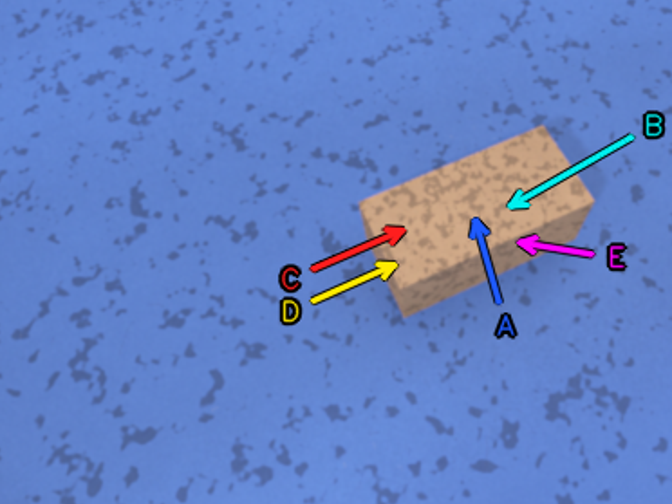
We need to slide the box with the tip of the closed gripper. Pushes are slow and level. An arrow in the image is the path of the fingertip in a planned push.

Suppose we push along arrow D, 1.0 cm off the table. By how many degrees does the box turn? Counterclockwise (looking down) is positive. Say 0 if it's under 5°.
0
